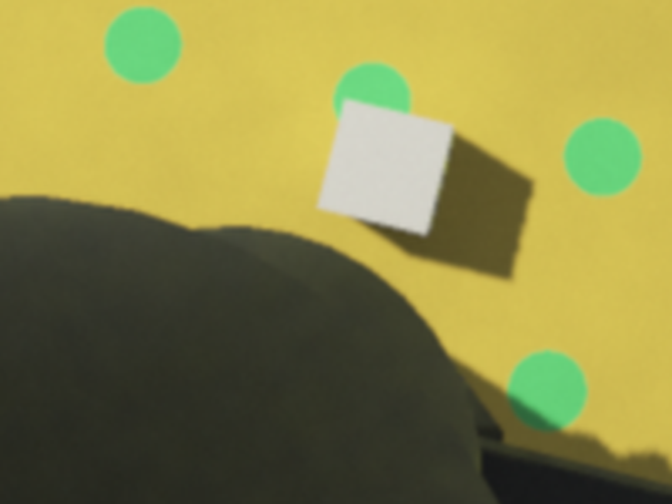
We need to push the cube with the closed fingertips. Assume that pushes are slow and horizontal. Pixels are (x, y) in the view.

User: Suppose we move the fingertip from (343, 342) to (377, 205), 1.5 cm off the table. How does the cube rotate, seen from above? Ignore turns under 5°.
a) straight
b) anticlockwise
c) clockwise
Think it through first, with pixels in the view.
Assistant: In the view, it goes mostly up.
The center of mass is at (390, 167).
The push's line passes through the center of mass.
Pushing up, through the center of mass, slides it with almost no turn.
Answer: a
